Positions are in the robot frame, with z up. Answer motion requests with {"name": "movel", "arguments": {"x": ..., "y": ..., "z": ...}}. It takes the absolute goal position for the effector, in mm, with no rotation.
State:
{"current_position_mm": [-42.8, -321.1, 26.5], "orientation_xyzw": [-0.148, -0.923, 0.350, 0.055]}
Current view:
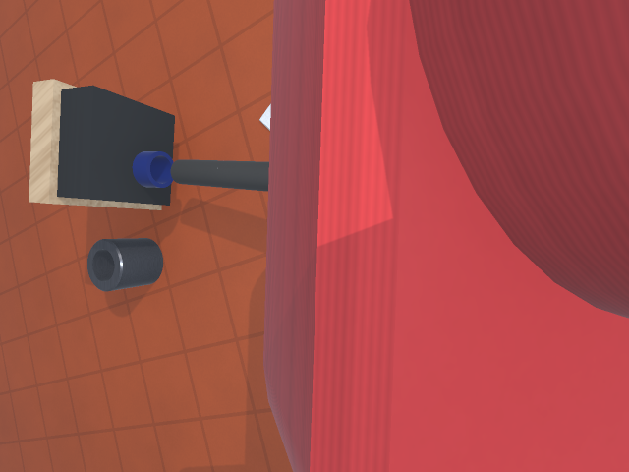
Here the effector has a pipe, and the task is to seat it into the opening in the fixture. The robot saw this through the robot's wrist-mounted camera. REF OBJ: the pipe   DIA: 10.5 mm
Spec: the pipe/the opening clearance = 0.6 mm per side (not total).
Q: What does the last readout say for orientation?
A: [-0.148, -0.923, 0.350, 0.055]
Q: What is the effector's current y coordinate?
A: -321.1
